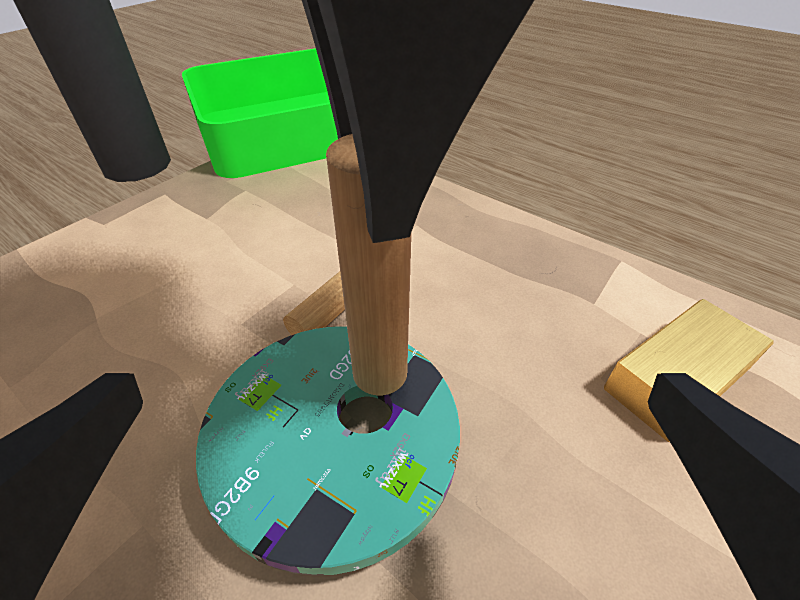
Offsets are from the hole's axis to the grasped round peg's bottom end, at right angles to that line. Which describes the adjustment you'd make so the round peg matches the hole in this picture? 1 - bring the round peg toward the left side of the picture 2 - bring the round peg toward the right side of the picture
1
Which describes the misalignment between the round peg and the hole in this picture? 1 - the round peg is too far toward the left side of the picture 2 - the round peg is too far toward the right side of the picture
2
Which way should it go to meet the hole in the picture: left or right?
Left
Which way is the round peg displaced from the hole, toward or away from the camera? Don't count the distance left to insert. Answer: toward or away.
away
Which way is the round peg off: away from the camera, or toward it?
away
